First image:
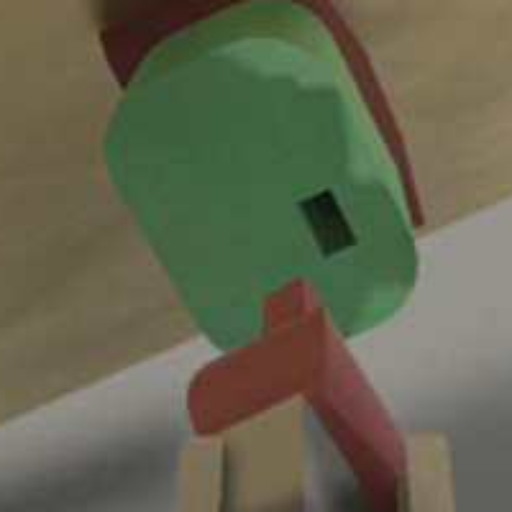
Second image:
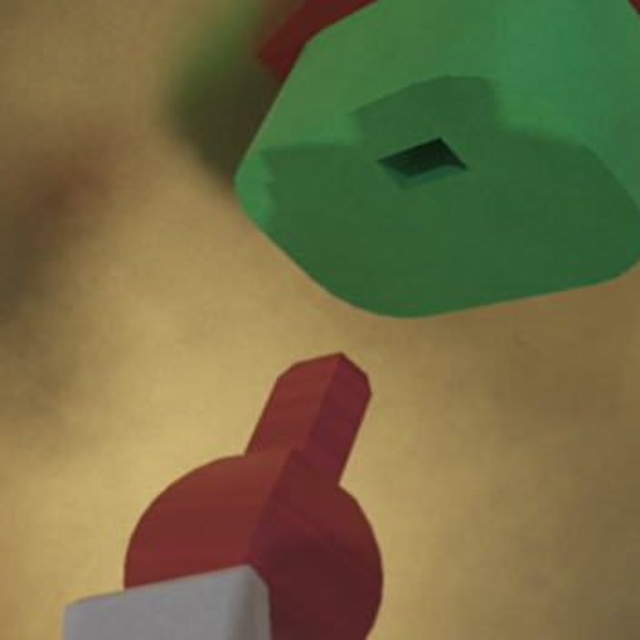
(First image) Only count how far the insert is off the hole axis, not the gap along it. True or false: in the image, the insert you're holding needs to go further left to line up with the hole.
False
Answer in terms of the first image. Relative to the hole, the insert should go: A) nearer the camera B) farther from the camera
B
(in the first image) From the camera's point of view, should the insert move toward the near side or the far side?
Toward the far side.
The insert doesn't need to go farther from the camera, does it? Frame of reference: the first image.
Yes, it does.
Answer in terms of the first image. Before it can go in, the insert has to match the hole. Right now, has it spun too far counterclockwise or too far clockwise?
counterclockwise
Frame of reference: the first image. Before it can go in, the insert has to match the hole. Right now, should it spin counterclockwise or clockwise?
clockwise
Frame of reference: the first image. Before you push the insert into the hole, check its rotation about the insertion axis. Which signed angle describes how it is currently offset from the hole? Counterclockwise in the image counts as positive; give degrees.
+3°
